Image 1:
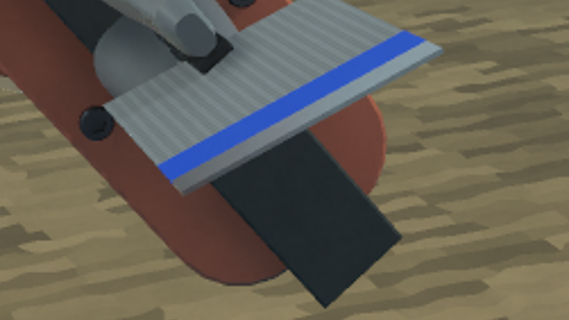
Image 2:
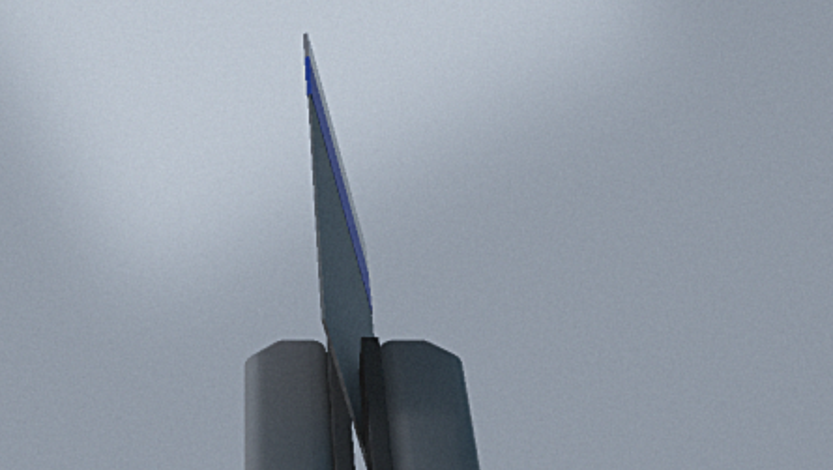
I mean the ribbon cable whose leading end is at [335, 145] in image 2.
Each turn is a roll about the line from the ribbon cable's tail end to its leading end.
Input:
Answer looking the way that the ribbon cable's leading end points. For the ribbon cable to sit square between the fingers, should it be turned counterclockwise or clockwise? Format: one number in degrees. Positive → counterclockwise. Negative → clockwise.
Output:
-14
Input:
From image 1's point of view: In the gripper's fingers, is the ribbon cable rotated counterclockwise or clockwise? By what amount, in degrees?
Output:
14° clockwise
